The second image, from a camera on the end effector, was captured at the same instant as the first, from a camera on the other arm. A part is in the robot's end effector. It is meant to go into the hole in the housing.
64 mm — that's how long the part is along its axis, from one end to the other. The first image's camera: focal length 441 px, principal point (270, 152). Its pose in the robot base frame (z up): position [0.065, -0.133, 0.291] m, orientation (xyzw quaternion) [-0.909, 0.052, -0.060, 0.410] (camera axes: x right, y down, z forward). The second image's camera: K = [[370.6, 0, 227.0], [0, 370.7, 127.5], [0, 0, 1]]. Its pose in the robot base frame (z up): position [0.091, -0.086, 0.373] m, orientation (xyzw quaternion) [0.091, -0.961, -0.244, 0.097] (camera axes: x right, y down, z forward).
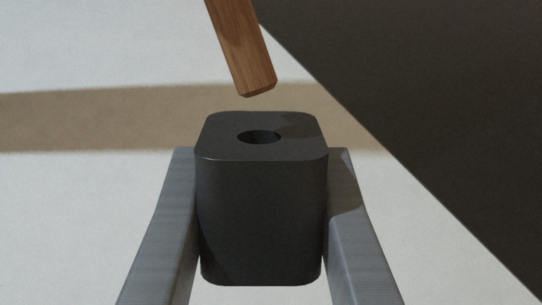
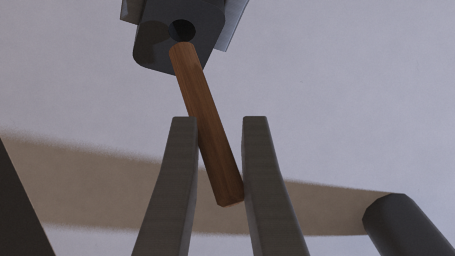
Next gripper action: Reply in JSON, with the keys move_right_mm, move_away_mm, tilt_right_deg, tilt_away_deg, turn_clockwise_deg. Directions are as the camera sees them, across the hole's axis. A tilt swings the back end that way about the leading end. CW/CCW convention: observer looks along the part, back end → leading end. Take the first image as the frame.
{"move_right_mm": -0.2, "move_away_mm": 0.0, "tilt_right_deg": 20, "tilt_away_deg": -8, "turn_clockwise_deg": 0}
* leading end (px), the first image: (260, 92)
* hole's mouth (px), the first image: (259, 136)
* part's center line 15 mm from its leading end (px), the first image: (238, 32)
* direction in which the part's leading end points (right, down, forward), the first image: [0.33, 0.92, 0.22]
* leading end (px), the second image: (180, 48)
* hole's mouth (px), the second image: (182, 31)
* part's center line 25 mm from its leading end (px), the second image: (199, 101)
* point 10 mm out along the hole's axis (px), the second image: (181, 46)
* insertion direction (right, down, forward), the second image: [-0.06, -0.76, 0.65]
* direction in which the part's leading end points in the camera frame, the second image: [-0.31, -0.86, 0.40]
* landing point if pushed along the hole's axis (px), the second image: (181, 31)
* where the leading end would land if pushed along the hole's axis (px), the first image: (259, 136)
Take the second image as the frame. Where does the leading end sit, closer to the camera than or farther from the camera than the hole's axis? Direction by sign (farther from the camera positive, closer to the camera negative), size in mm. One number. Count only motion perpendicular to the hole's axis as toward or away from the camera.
0
